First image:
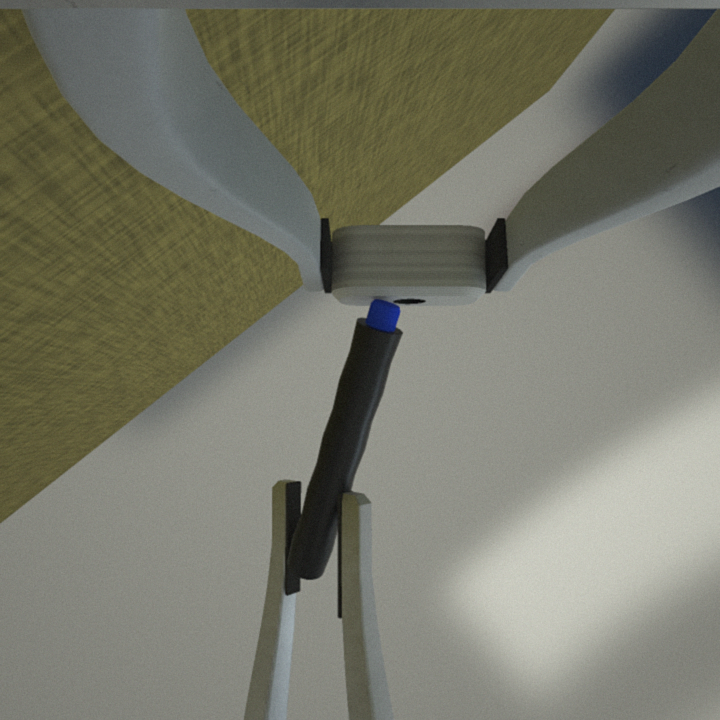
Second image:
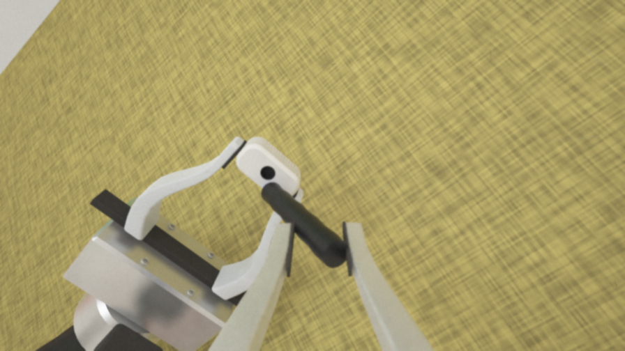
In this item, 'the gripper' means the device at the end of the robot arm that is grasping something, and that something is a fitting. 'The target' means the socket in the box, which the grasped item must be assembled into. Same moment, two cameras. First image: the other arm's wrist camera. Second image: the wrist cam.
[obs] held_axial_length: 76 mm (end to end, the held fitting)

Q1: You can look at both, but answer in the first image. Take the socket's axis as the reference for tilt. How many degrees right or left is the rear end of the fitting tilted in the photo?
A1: 17.6° left.
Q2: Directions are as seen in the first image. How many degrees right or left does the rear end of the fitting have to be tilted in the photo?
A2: 17.6° right.
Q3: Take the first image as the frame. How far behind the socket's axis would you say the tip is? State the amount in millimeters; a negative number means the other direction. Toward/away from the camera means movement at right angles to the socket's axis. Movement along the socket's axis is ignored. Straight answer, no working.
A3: -6.8
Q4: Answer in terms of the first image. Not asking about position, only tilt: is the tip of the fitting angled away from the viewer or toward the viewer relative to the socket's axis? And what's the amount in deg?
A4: toward, 19.3 degrees
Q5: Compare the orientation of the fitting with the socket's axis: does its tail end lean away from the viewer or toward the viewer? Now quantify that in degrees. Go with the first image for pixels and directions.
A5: away, 19.3 degrees
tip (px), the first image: [386, 303]
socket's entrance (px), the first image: [409, 301]
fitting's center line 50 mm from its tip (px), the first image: [330, 485]
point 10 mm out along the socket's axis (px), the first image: [409, 342]
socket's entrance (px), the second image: [267, 173]
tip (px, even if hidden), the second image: [268, 189]
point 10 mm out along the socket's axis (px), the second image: [265, 180]
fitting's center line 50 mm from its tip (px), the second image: [306, 225]
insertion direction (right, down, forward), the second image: [0.01, -0.36, 0.93]
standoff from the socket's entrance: 1.5 mm
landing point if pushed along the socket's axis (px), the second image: [268, 187]
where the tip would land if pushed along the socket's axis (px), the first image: [386, 296]
